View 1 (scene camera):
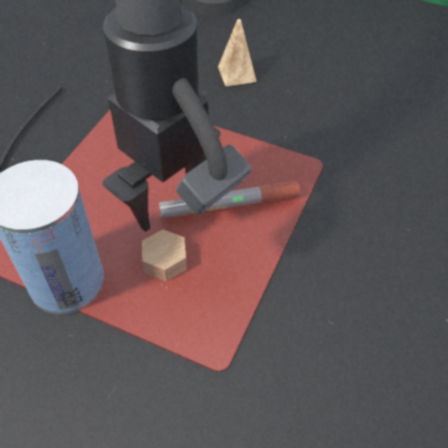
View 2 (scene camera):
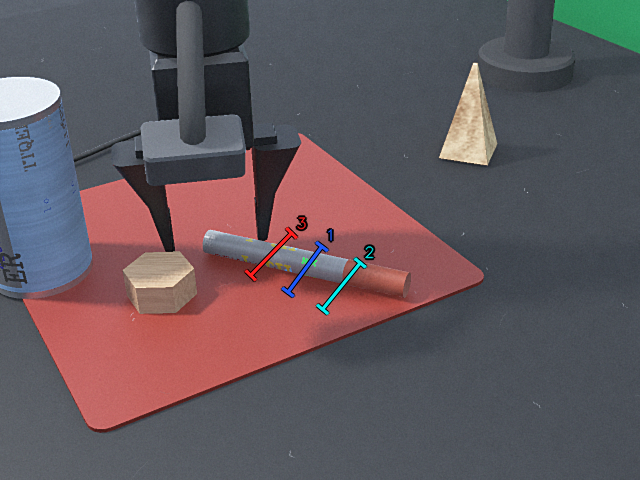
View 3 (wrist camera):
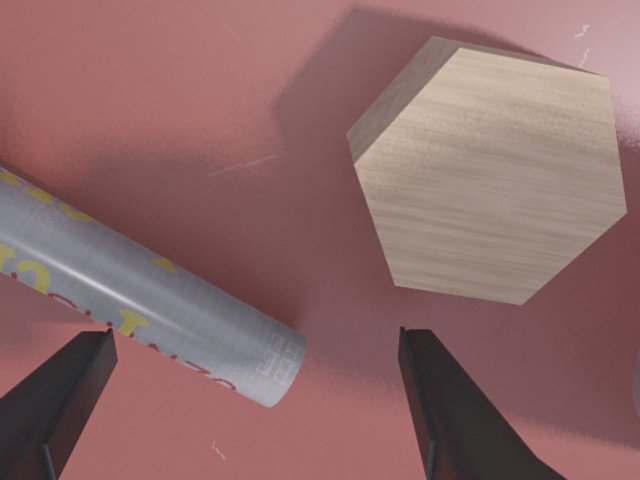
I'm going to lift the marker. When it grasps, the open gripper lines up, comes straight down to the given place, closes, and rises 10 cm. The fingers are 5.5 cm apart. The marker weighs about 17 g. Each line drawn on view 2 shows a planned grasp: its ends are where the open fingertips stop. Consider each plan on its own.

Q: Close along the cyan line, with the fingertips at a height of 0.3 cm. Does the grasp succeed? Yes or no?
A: Yes

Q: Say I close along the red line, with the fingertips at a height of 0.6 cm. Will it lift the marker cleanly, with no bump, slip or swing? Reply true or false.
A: true
